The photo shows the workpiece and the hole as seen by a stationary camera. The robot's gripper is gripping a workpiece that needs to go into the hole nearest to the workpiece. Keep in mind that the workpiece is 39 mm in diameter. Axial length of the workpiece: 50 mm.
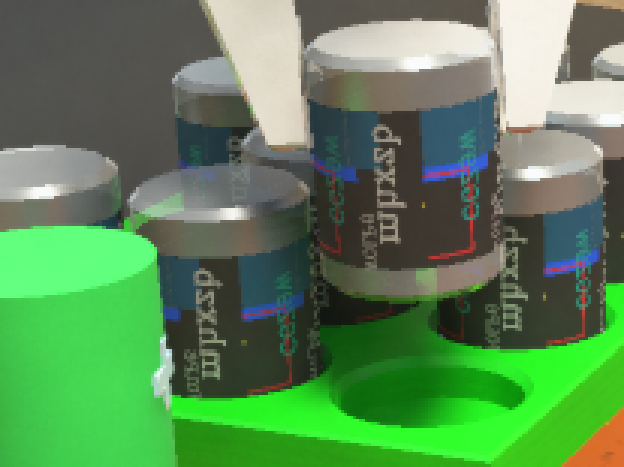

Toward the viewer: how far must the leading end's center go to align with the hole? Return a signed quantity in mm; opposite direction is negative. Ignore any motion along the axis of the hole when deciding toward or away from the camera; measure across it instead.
1.5

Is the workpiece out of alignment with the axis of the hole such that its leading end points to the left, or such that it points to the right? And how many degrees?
1° right

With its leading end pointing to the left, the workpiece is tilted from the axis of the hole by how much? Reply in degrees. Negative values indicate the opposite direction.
-1
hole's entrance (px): [431, 389]
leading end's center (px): [414, 275]
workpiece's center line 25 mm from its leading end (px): [406, 160]
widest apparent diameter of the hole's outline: 185 px
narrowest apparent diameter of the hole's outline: 66 px
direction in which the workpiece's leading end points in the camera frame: [0.04, 0.91, 0.40]
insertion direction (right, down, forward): [0.02, 0.92, 0.40]
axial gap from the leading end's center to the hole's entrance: 25.5 mm
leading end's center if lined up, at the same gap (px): [425, 276]
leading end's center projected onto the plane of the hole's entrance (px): [419, 387]
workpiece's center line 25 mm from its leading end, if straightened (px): [408, 160]
